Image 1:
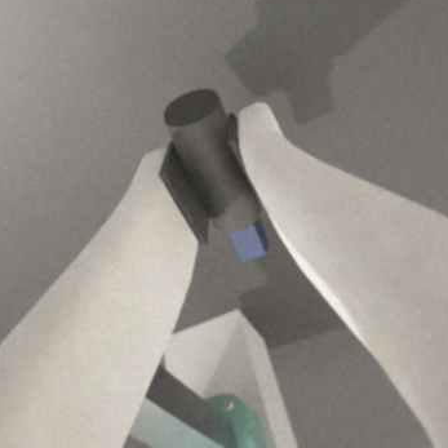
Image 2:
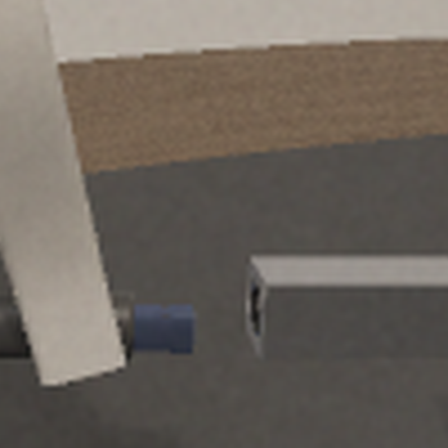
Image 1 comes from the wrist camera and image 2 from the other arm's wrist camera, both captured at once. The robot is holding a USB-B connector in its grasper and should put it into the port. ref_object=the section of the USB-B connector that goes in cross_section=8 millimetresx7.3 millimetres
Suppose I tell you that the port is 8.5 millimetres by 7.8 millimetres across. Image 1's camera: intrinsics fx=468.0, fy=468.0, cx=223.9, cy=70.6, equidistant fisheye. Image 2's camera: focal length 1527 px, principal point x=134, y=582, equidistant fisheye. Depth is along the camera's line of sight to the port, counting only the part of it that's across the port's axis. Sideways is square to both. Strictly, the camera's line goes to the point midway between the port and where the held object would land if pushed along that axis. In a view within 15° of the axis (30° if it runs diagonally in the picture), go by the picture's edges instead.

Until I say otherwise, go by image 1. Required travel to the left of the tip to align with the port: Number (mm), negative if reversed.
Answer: 44.8
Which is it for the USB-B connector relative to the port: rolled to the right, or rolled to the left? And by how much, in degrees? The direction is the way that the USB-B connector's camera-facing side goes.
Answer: left, 4°
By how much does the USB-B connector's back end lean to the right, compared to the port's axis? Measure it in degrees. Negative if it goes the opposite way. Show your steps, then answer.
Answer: Tip at x=252, y=247
30 mm back along its center line: x=208, y=148
If it were straight, that would be at x=194, y=155
The difference has a component of 14.4 px to the right
At about 4.9 px/mm, that's 14.4 / 4.9 = 2.9 mm
Its back end leans asin(2.9 / 30) = 6° that way, so its tip points to the left
Answer: 6
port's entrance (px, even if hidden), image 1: x=114, y=378
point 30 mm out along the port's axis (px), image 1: x=27, y=308
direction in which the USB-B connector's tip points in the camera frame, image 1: [0.32, 0.86, 0.41]
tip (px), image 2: x=193, y=327
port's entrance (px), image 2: x=255, y=307
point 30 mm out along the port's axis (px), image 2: x=80, y=309
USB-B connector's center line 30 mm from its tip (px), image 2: x=42, y=326
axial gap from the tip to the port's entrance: 3.7 mm
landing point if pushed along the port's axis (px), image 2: x=211, y=327
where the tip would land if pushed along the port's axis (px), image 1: x=257, y=256
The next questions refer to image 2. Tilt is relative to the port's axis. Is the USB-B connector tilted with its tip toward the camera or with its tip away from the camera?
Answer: It's tilted 6° with its tip toward the camera.
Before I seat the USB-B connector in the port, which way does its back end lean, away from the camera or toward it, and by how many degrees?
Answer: Away from the camera, by 6 degrees.
